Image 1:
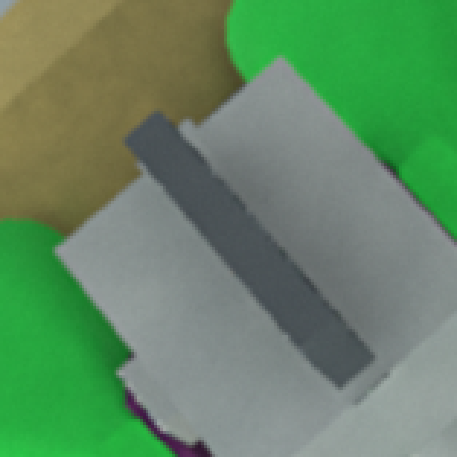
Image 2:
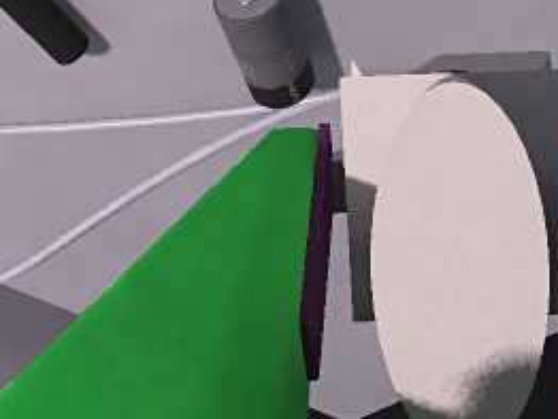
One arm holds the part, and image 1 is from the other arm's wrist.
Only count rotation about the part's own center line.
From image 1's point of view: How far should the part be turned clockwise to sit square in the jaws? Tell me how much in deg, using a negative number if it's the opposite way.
-2
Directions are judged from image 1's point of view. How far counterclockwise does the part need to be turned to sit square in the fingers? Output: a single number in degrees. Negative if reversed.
+2
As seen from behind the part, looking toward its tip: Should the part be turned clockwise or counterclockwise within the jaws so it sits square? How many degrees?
clockwise, 2°
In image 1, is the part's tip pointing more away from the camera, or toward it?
toward
